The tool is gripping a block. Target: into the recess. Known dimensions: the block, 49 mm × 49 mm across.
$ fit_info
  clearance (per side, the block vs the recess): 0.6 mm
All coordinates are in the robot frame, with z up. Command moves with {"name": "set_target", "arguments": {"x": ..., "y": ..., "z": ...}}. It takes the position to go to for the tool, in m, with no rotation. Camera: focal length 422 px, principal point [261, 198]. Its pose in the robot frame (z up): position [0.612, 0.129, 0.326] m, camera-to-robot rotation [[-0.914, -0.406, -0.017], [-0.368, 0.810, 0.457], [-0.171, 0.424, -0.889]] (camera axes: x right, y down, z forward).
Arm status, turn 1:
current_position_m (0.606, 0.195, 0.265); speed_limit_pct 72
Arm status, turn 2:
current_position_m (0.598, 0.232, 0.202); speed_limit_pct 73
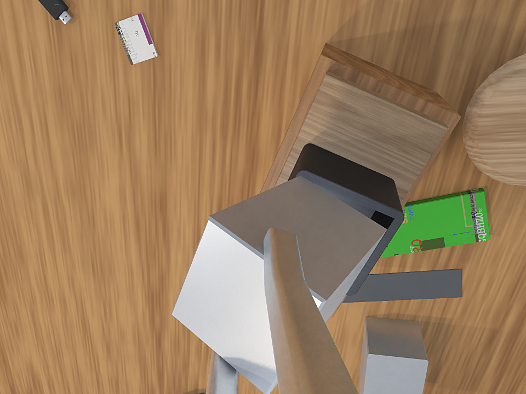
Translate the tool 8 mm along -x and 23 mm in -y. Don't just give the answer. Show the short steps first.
Now at (0.598, 0.232, 0.202)
Move by (-0.008, -0.023, 0.000)
x: 0.598 - 0.008 = 0.590
y: 0.232 - 0.023 = 0.209
z: 0.202 + 0.000 = 0.202
=> {"name": "set_target", "arguments": {"x": 0.590, "y": 0.209, "z": 0.202}}
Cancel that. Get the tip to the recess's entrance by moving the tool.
{"name": "set_target", "arguments": {"x": 0.593, "y": 0.235, "z": 0.191}}
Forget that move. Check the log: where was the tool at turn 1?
(0.606, 0.195, 0.265)
